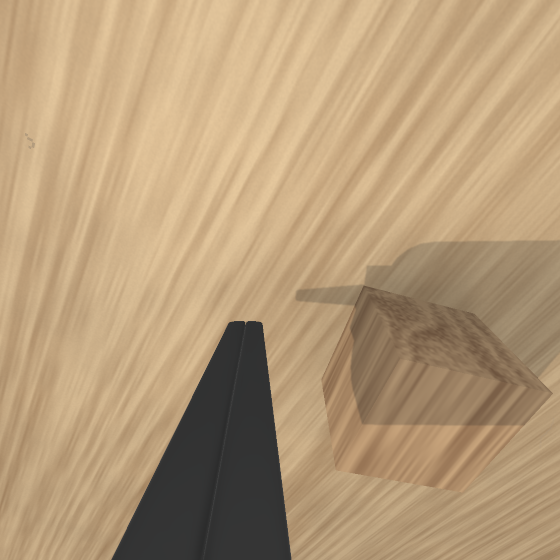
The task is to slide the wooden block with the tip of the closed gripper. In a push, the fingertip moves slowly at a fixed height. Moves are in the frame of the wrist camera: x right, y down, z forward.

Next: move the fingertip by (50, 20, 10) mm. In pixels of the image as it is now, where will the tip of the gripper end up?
(394, 378)

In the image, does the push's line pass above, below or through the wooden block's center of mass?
Through it

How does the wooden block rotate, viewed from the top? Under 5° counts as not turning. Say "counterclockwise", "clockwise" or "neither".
neither

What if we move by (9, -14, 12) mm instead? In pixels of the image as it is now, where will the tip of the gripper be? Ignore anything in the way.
(276, 281)

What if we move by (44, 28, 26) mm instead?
(365, 387)

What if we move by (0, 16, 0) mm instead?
(246, 378)

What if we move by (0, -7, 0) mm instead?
(246, 303)
